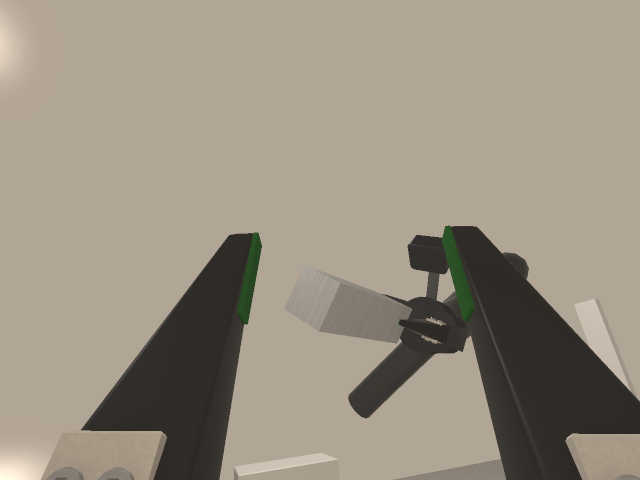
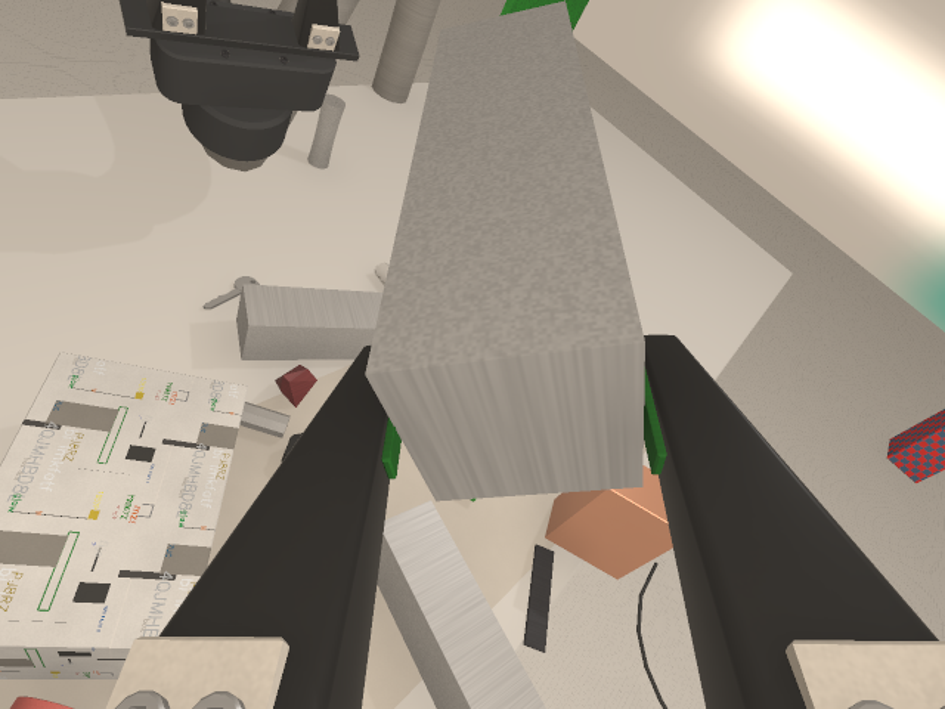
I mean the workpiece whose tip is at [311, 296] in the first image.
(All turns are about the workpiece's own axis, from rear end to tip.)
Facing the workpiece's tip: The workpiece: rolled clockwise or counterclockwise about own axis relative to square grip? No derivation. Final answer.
clockwise
